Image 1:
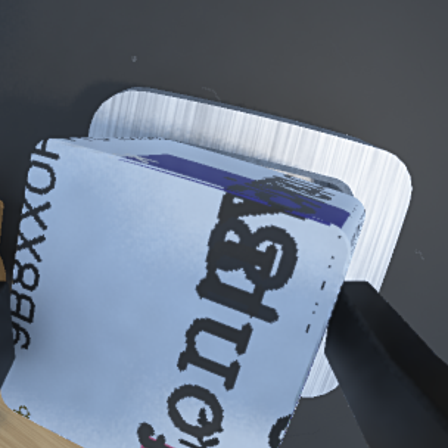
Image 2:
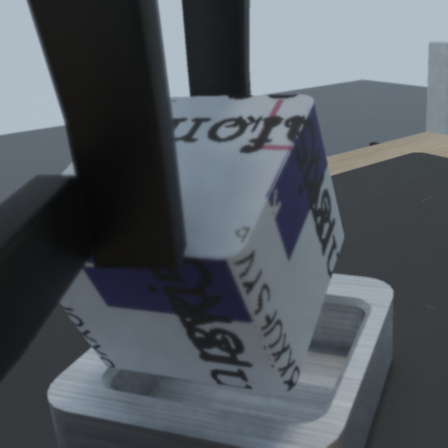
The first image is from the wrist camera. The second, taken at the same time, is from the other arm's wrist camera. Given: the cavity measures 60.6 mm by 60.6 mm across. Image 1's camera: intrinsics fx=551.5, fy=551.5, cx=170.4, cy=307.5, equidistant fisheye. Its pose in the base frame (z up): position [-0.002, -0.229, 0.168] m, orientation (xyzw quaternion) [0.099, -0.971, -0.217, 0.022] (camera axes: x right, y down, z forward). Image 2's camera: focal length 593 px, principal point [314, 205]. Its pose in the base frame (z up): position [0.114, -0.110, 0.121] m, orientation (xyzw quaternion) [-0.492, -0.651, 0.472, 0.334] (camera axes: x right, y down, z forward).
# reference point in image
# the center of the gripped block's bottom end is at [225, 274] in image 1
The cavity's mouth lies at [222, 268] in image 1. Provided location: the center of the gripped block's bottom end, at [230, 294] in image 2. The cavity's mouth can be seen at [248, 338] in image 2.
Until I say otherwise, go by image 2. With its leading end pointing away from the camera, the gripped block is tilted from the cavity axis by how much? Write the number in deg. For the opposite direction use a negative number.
20.2
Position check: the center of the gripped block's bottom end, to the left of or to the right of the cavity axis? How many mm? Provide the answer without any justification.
4.3 mm left
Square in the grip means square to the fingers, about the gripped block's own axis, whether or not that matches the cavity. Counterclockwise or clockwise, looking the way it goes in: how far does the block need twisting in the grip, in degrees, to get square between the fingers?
counterclockwise, 14.4 degrees
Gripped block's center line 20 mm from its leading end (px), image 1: [198, 293]
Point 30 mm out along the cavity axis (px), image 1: [233, 315]
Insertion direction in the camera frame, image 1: [0.00, -0.43, 0.90]
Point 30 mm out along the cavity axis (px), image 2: [241, 246]
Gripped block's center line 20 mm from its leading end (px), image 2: [209, 246]
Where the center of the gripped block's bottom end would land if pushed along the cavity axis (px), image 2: [234, 339]
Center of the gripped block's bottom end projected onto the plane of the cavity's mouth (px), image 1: [220, 253]
